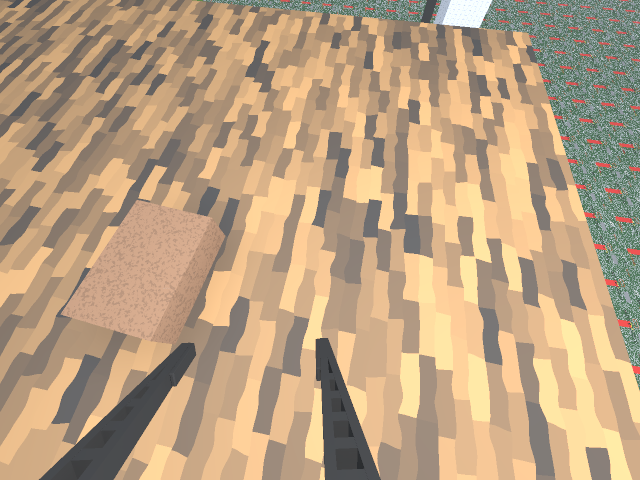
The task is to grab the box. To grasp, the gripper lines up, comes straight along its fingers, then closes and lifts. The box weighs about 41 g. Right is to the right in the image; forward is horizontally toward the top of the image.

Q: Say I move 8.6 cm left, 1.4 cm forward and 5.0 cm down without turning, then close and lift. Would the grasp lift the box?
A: No.
